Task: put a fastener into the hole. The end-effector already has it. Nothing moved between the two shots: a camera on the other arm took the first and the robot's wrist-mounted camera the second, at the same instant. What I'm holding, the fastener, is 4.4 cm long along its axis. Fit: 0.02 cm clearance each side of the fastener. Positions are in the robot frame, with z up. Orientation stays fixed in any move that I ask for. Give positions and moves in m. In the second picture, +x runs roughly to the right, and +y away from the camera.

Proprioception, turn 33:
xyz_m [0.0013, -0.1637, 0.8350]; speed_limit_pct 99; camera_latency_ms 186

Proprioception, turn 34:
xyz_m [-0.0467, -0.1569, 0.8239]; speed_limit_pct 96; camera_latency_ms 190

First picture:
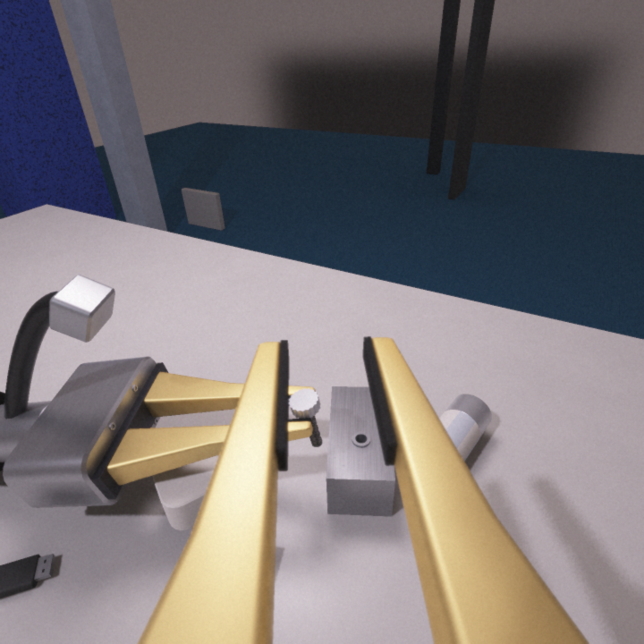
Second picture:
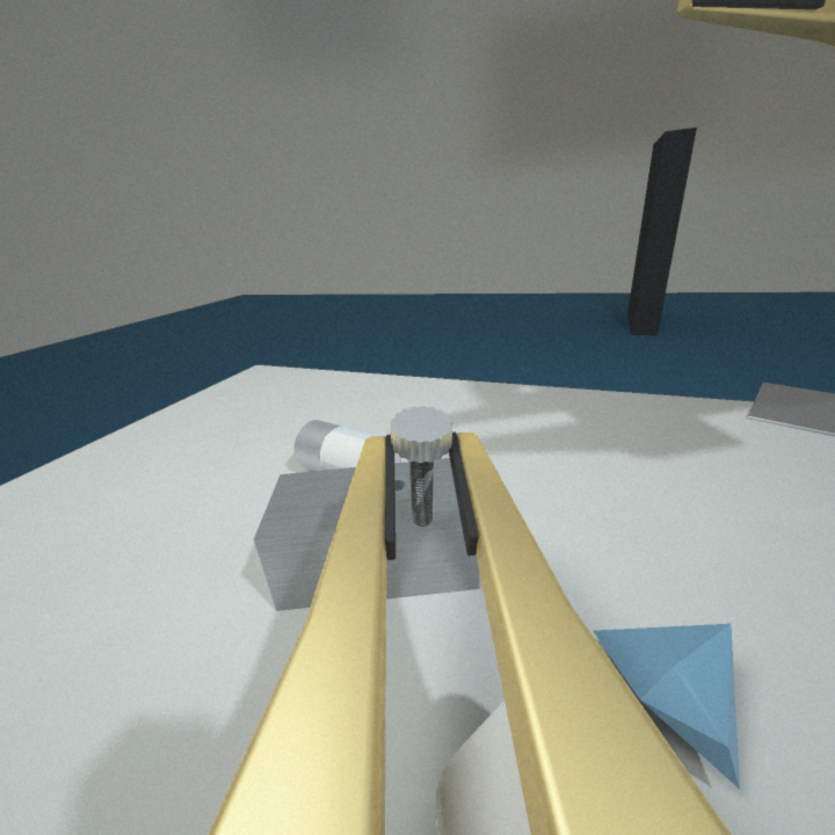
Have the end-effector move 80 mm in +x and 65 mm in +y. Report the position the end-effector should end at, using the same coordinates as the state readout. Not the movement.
[0.0333, -0.0919, 0.8239]

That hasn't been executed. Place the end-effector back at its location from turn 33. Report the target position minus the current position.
[0.0480, -0.0068, 0.0111]
